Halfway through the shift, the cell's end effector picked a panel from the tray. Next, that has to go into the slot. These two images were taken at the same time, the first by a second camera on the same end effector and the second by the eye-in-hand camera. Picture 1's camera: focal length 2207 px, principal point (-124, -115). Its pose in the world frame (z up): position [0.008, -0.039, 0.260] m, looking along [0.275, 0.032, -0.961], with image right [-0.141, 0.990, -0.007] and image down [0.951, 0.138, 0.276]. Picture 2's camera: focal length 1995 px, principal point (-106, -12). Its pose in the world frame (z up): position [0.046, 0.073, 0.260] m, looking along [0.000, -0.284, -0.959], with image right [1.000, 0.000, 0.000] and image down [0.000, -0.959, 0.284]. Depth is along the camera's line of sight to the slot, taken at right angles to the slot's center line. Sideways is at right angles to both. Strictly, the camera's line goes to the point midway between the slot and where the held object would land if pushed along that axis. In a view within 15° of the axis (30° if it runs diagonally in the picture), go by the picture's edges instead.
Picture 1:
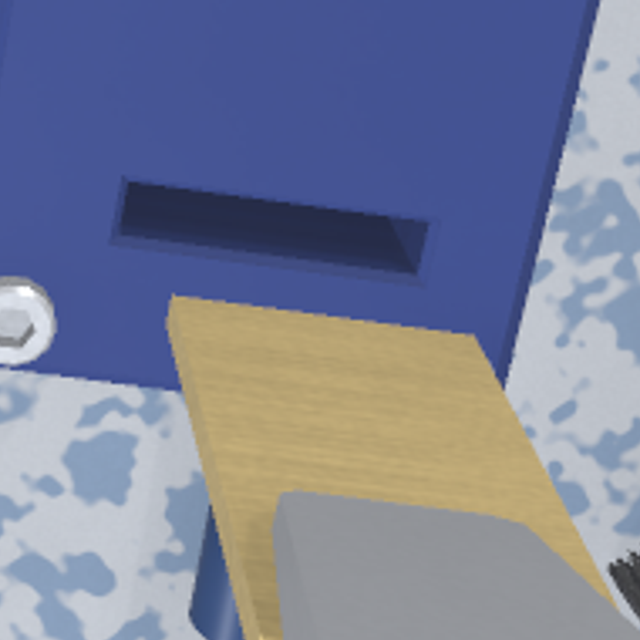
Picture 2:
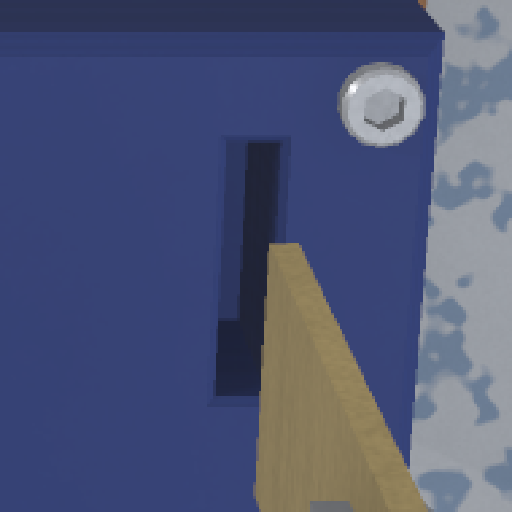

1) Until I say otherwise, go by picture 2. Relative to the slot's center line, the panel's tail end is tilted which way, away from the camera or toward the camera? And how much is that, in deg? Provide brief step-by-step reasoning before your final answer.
Leading end at (275, 370)
10 mm back along its center line: (301, 435)
If it were straight, that would be at (301, 434)
The difference has a component of 0.3 px away from the camera
At about 12.31 px/mm, that's 0.3 / 12.31 = 0.0 mm
Its tail end leans asin(0.0 / 10) = 0° that way
So: 0°

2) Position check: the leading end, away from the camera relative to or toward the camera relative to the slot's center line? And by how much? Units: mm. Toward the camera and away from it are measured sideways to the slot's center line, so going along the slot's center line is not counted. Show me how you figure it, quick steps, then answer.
Picture 2: leading end at (275, 370), slot at (248, 274)
Picture 1: leading end at (319, 328), slot at (275, 232)
Let g be the gap along the axis, d the offset away from picture 2's camera, and s the offset to the right in picture 2
s ≈ -0.8 mm
In picture 2 it looks 7.5 mm out along the axis: 0.45 g + 0.9 d = 7.5
In picture 1 it looks 7.2 mm out along the axis: 0.45 g - 0.12 d + 0.89 s = 7.2
Solving: g = 17.5 mm, d = -0.4 mm
So: 0.4 mm toward
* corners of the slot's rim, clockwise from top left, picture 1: (129, 184), (431, 225), (419, 278), (119, 238)
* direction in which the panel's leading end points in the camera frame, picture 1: [0.01, -0.28, 0.96]
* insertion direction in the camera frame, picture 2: [0.00, -0.28, 0.96]
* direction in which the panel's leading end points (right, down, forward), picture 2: [0.00, -0.29, 0.96]
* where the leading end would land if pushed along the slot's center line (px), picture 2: (238, 274)
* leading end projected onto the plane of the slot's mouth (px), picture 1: (277, 221)

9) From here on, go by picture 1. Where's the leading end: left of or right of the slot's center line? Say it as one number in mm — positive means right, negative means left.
+0.5
